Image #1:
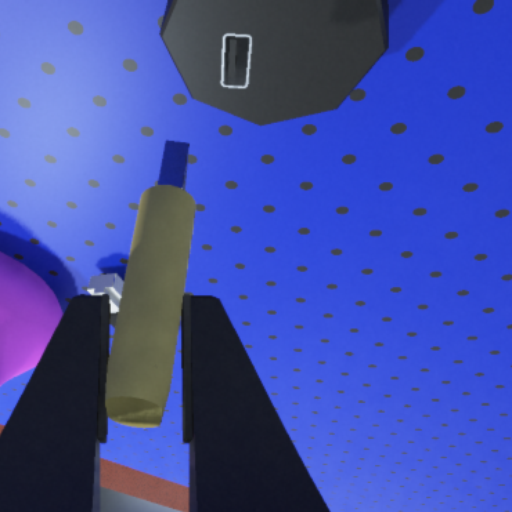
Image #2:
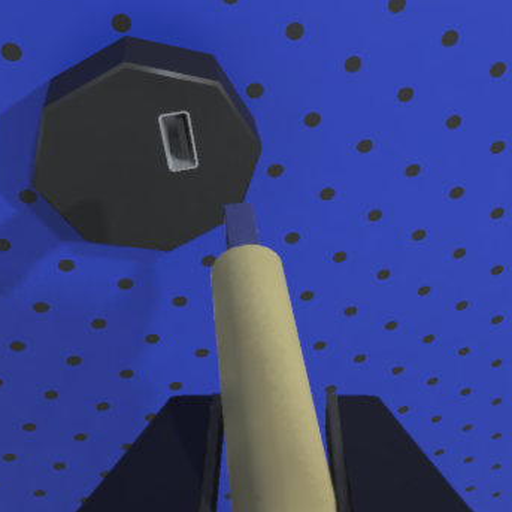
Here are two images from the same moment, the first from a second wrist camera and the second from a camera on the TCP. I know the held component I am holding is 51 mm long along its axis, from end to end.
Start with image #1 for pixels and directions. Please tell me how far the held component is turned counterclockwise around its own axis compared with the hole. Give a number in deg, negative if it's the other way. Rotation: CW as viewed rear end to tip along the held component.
-4
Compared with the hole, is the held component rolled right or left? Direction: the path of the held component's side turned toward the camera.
right
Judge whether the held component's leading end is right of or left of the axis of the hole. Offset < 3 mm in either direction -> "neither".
left
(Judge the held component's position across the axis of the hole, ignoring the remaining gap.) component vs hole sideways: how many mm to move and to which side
8.2 mm, right
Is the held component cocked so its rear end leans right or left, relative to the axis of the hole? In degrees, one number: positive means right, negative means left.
1
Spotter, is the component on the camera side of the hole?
No
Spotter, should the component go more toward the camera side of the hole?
Yes
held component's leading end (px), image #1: (176, 162)
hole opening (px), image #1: (235, 62)
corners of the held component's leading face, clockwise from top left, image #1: (165, 139), (189, 141), (185, 184), (163, 182)
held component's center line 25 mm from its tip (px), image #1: (157, 271)
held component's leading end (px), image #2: (238, 232)
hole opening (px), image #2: (178, 142)
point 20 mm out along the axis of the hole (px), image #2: (184, 203)
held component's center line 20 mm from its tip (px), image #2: (253, 328)
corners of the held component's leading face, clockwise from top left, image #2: (222, 203), (251, 200), (253, 258), (226, 261)
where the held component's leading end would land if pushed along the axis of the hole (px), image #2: (220, 136)
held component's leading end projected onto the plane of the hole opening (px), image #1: (197, 58)
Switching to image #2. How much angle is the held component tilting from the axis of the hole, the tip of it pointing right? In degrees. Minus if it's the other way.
1
